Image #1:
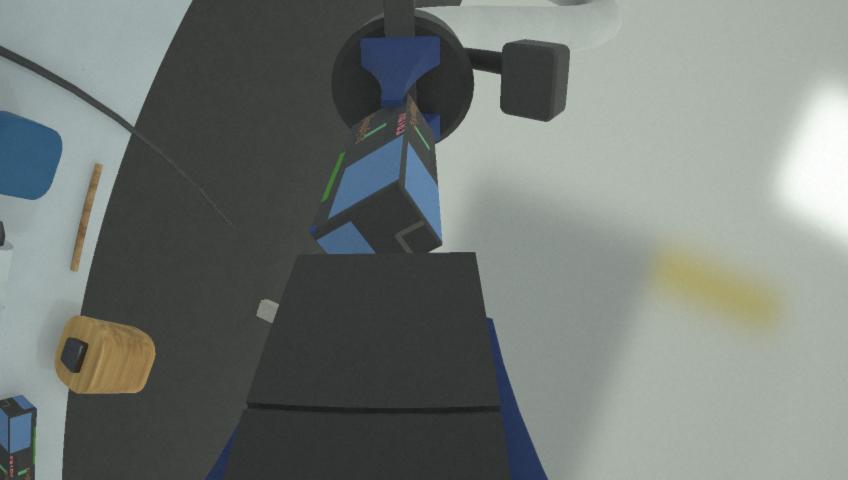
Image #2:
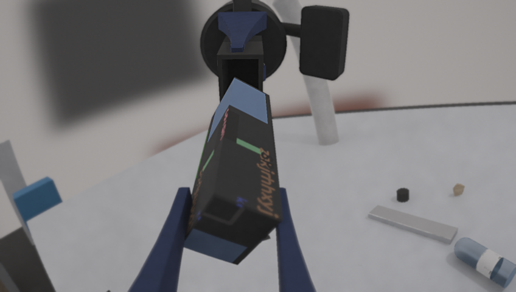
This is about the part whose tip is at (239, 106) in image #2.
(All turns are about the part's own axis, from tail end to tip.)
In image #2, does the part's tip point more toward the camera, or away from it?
away

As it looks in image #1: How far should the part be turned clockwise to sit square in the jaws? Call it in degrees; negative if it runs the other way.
30
